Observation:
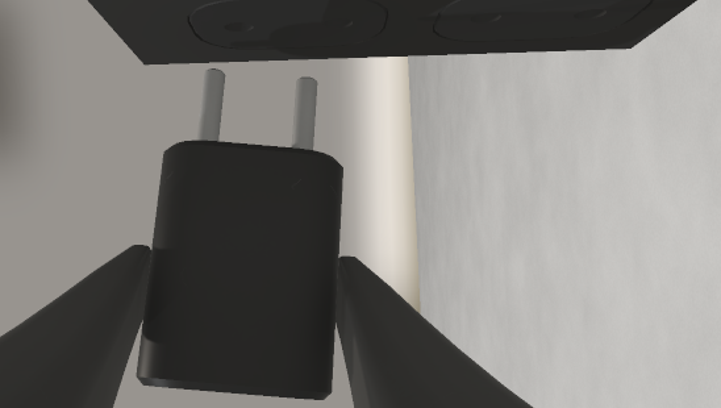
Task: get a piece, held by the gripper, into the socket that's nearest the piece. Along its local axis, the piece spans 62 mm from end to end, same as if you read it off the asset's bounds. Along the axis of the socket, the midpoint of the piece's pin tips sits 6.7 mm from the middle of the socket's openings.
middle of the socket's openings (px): [288, 25]
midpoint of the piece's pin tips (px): [261, 75]
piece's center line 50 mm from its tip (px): [239, 323]
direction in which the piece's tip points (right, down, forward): [0.08, -0.96, 0.28]
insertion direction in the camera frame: [-0.01, -0.99, 0.14]
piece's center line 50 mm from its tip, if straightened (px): [263, 324]
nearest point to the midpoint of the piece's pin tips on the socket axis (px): [288, 59]
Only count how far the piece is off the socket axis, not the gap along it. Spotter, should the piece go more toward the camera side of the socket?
Yes
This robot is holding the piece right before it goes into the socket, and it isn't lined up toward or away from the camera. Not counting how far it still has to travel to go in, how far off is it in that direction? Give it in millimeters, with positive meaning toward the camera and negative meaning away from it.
-11.8 mm
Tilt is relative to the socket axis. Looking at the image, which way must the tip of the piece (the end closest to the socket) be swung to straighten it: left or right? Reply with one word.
left
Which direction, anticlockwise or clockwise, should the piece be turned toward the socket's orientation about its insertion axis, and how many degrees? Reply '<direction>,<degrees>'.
anticlockwise,6
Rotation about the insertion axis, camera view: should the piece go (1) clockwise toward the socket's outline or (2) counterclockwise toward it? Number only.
2
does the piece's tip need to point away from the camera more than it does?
no
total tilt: 9 deg
